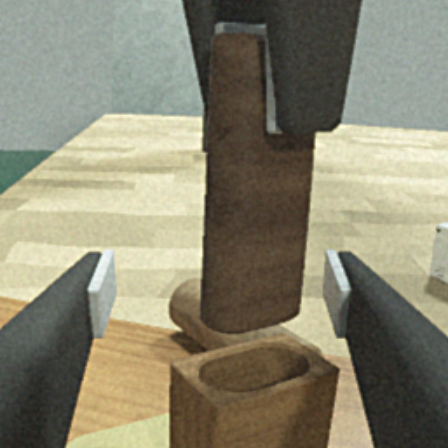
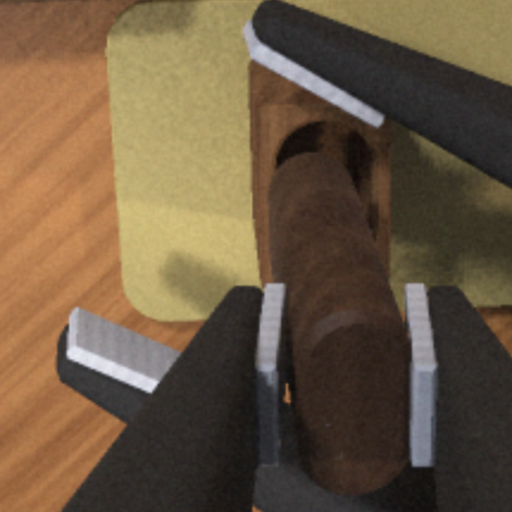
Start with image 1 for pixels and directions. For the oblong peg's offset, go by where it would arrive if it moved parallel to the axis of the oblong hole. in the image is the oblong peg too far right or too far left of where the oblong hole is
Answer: too far left
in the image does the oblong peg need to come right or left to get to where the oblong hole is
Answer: right
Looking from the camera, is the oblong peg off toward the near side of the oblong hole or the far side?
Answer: Far side
